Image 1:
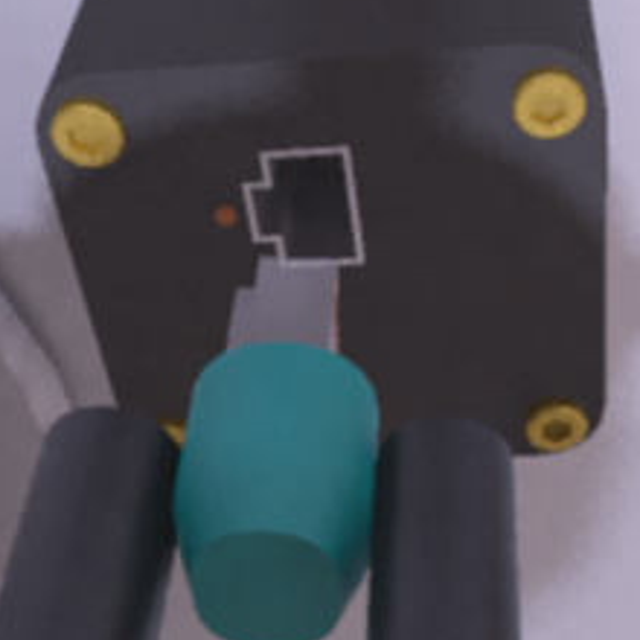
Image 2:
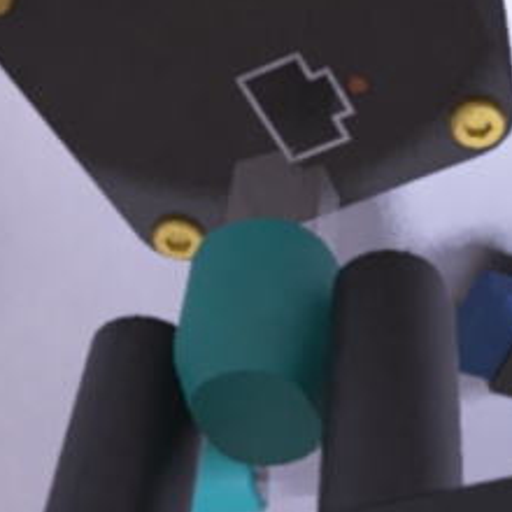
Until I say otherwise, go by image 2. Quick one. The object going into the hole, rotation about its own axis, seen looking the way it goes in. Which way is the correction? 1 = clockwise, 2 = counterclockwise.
2
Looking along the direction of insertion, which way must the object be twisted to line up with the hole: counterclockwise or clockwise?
counterclockwise
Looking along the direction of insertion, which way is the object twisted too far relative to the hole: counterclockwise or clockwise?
clockwise
